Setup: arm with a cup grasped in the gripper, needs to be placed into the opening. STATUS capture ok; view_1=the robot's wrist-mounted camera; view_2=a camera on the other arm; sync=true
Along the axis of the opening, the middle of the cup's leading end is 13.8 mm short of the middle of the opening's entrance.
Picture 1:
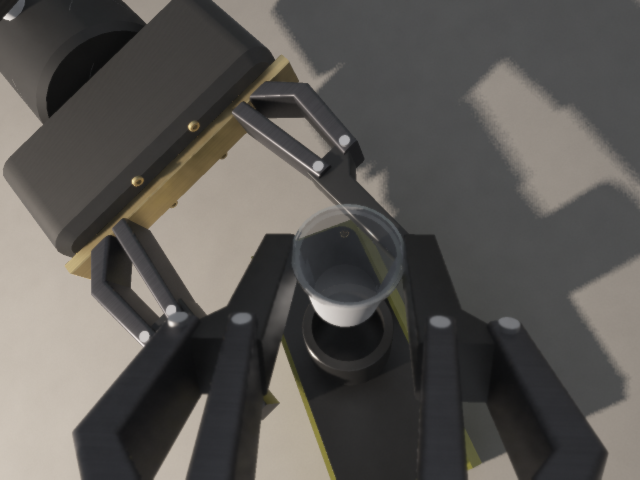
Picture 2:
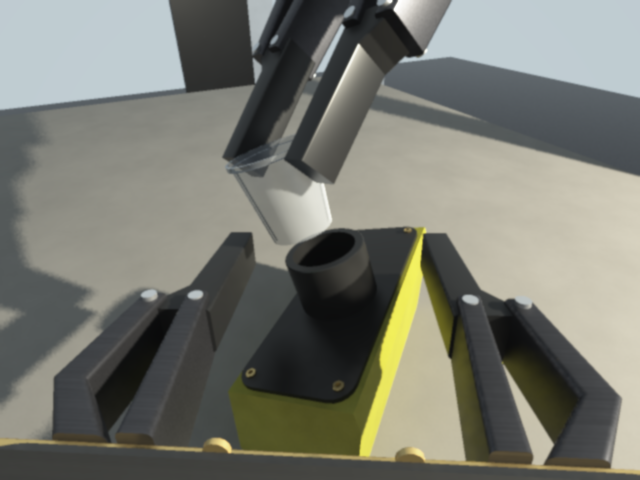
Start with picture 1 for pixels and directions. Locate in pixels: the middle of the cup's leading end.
(345, 293)
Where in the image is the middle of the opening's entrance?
(347, 325)
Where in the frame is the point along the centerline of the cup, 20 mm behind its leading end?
(346, 272)
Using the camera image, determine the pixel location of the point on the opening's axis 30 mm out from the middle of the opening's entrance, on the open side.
(345, 297)
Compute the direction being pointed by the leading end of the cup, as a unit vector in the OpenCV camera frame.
[0.00, 0.45, 0.89]
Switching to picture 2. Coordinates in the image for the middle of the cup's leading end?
(302, 229)
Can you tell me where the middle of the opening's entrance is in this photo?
(323, 248)
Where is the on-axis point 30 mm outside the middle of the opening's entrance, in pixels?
(302, 185)
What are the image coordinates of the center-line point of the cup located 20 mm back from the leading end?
(284, 184)
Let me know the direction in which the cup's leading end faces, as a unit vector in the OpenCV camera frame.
[0.33, 0.86, 0.39]
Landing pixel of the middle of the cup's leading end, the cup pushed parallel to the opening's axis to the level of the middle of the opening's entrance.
(312, 257)
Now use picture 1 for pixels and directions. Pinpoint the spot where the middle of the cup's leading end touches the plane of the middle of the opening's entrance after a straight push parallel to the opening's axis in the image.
(346, 306)
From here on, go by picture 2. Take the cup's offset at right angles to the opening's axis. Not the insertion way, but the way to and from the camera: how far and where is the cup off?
5 mm too close to the camera
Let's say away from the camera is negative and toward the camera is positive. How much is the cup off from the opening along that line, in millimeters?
+5 mm
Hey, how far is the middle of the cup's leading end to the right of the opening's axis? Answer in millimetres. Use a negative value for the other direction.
-6
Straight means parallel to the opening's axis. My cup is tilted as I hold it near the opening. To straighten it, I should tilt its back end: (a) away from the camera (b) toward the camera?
b
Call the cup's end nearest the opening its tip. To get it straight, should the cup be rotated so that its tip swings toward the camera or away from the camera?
Away from the camera
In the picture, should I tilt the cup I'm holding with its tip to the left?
Yes
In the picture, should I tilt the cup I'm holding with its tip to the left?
Yes
